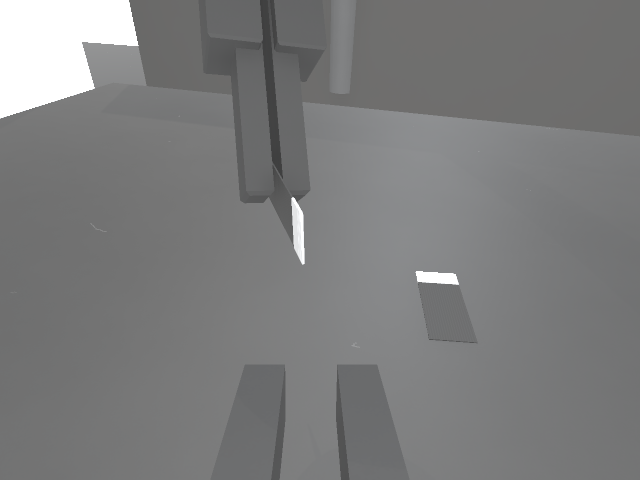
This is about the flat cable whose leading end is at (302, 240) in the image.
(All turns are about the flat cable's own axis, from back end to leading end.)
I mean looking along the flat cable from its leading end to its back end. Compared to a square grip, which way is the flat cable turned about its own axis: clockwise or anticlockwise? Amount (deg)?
anticlockwise, 10°
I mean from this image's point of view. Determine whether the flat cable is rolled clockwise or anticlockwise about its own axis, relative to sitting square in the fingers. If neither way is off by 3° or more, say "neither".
anticlockwise
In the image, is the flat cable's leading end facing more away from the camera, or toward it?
toward
